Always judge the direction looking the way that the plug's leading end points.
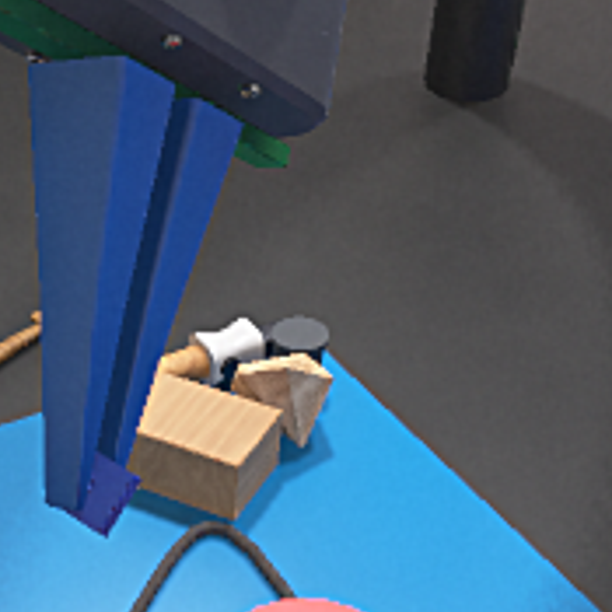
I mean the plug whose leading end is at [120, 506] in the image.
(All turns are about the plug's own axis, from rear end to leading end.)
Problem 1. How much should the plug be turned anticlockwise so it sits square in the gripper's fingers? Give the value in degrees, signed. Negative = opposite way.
-12
